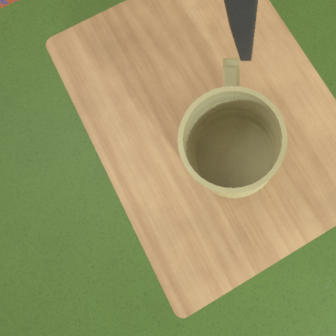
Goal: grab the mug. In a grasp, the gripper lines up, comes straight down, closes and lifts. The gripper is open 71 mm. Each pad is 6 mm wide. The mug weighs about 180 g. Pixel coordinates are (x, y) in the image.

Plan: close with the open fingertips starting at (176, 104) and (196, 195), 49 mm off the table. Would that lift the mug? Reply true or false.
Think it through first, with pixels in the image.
Way in: clear.
The fingers overlap it by 26 mm from their tips.
They meet a corner or a slope.
That's too steep for friction to hold.
Answer: false
